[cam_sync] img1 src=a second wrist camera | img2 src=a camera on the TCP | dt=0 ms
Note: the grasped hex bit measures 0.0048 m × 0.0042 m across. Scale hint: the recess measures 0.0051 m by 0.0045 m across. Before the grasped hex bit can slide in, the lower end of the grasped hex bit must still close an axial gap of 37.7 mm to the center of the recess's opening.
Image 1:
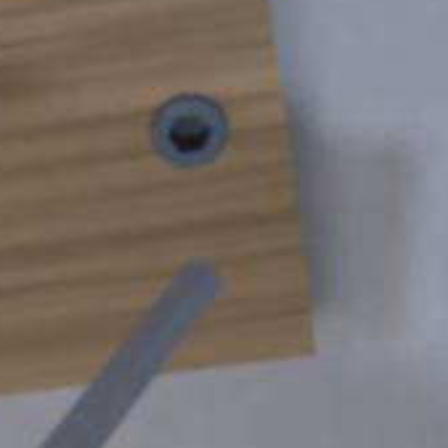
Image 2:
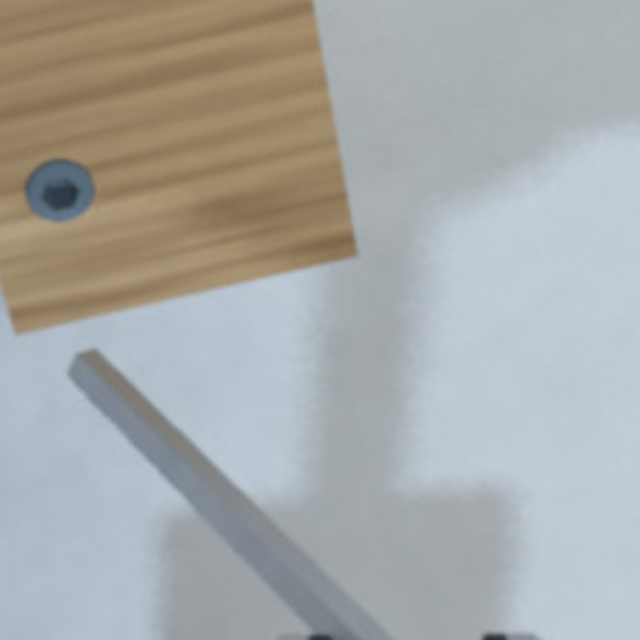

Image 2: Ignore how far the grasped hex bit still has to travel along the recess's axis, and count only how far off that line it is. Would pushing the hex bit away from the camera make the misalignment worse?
No
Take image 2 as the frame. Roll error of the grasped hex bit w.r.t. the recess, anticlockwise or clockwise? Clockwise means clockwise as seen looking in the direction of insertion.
Clockwise
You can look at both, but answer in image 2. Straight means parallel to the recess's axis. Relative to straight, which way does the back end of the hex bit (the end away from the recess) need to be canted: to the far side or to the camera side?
Far side
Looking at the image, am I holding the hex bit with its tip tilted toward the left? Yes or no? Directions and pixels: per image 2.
Yes
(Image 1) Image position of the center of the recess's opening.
(189, 134)
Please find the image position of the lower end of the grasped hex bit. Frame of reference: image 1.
(201, 279)
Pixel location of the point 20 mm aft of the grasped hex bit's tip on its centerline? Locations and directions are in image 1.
(122, 381)
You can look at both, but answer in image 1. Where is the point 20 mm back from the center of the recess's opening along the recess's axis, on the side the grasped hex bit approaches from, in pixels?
(195, 202)
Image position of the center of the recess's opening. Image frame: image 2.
(60, 194)
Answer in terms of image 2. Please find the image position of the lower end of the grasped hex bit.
(85, 366)
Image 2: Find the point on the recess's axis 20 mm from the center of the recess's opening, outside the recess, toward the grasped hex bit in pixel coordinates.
(72, 281)
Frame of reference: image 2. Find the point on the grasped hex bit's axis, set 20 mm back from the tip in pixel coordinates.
(176, 457)
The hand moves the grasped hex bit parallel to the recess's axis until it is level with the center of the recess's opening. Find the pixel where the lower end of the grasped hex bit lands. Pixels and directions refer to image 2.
(59, 190)
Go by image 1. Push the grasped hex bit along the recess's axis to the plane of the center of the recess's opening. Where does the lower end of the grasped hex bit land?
(189, 139)
